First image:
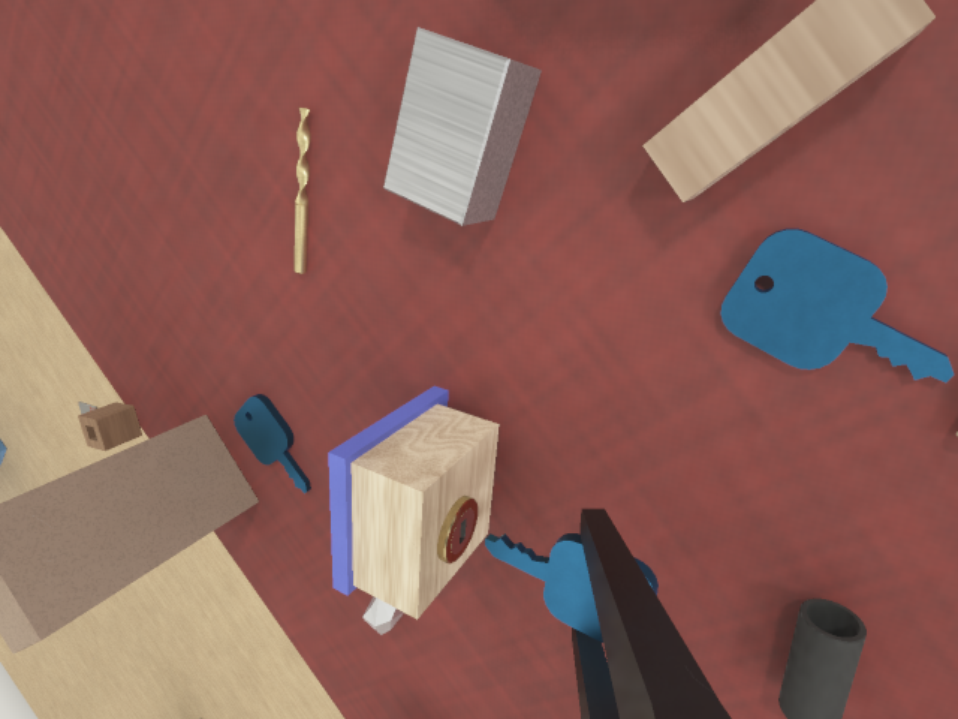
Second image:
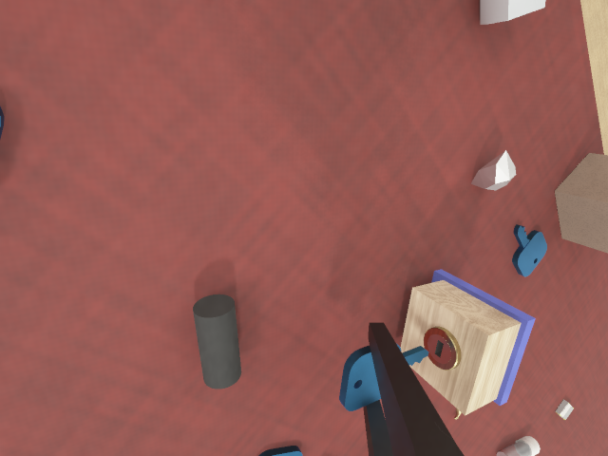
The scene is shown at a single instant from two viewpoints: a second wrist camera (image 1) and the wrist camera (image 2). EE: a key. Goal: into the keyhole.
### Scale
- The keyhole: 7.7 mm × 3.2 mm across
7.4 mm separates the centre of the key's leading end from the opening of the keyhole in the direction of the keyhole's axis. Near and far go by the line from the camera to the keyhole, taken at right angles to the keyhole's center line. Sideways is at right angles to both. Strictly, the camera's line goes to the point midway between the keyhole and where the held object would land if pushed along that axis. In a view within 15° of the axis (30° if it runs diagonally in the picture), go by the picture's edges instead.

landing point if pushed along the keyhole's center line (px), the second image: (437, 347)
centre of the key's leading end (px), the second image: (426, 352)

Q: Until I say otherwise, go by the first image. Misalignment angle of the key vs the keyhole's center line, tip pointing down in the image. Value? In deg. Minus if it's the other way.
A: -2

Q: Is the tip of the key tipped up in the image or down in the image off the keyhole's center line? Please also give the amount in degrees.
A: up, 2°

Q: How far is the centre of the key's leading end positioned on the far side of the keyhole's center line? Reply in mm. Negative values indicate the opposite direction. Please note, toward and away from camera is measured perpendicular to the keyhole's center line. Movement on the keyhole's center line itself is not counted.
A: 0.6

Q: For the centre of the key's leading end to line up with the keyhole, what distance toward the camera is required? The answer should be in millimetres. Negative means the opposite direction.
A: 0.6
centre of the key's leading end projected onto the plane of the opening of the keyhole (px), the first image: (464, 529)
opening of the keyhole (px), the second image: (439, 348)
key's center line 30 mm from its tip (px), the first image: (588, 587)

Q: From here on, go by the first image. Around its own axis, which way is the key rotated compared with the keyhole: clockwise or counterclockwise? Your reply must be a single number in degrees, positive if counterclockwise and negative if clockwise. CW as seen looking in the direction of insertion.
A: 0
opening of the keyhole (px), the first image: (462, 531)
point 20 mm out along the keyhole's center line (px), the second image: (406, 361)
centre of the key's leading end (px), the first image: (487, 539)
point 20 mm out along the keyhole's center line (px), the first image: (527, 559)
